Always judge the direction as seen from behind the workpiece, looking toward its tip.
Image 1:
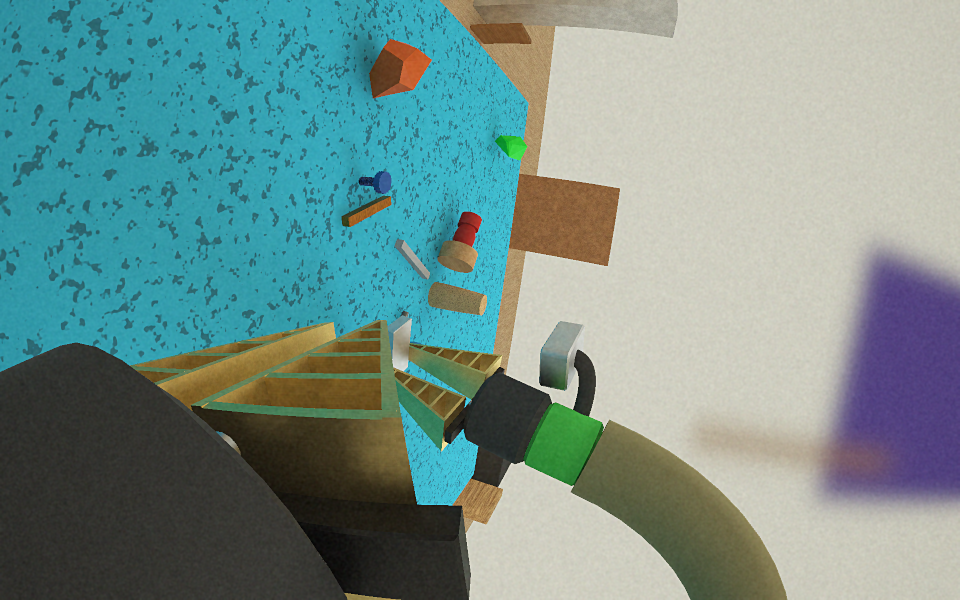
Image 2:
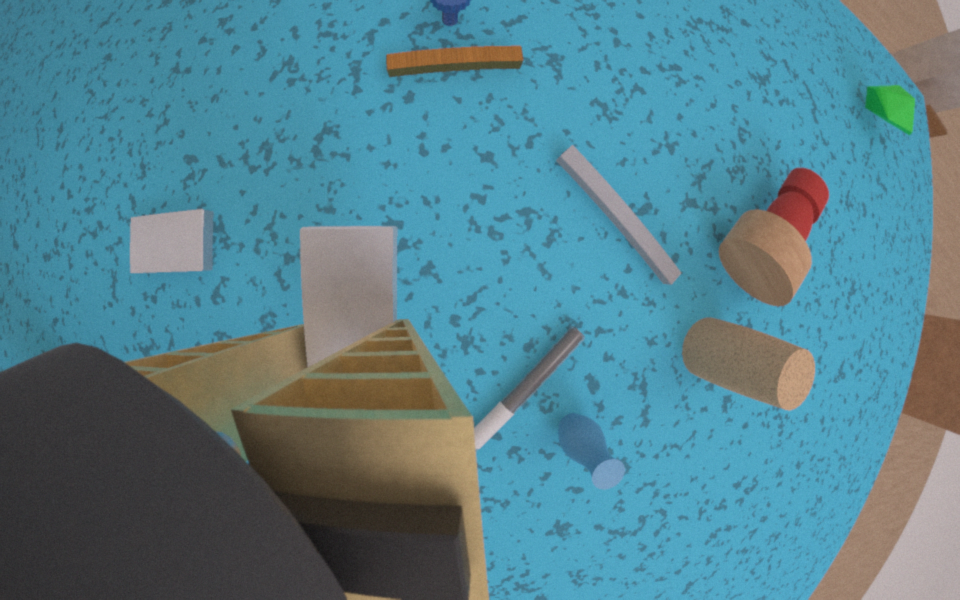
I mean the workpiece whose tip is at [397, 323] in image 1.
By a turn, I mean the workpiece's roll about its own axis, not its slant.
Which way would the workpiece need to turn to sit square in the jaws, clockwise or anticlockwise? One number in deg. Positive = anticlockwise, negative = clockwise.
7
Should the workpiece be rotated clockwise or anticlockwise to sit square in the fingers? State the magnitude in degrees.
anticlockwise, 7 degrees
